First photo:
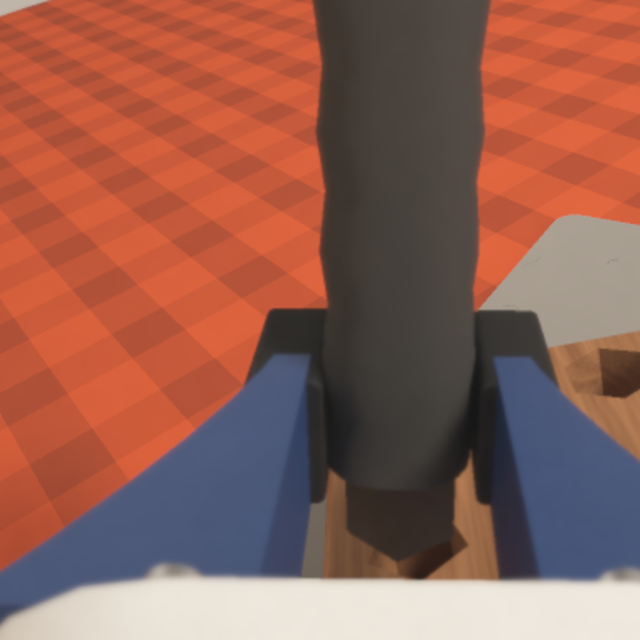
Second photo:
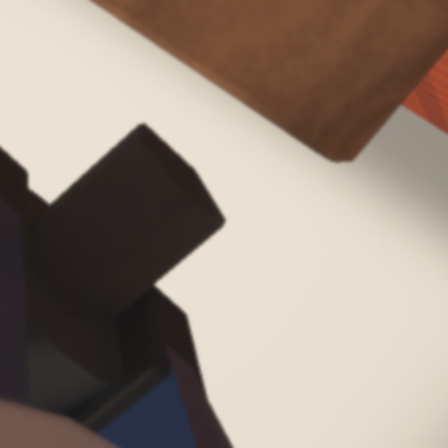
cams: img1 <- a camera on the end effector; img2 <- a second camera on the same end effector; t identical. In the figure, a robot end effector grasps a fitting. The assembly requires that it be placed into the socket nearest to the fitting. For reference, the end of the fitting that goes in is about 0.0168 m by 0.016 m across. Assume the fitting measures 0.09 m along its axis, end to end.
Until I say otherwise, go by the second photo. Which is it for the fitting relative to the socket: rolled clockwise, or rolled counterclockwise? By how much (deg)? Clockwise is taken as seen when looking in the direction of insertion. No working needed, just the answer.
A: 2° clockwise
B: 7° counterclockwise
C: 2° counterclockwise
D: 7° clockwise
D
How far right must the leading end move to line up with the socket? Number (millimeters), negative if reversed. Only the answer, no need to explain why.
-3.6
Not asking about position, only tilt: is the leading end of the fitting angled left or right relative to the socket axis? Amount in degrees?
11° right
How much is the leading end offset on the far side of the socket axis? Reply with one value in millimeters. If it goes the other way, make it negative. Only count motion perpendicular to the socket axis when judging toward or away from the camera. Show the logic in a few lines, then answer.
The second photo: leading end at [179, 170], socket at [223, 67]
The first photo: leading end at [401, 524], socket at [417, 542]
Let g be the gap along the axis, d the offset away from the second photo's camera, and s the offset to the right in the second photo
s ≈ 3.6 mm
In the second photo it looks 13.1 mm out along the axis: 0.99 g - 0.15 d = 13.1
In the first photo it looks 3.2 mm out along the axis: 0.75 g + 0.65 d - 0.13 s = 3.2
Solving: g = 12.0 mm, d = -8.2 mm
Final answer: -8.2
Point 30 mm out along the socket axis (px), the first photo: [384, 398]
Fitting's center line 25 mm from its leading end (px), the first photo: [402, 389]
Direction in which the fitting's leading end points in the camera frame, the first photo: [-0.01, 0.93, 0.37]
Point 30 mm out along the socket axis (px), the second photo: [88, 242]
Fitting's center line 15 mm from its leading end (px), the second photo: [92, 246]
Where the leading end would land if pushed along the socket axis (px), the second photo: [240, 93]
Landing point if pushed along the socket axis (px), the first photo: [414, 581]
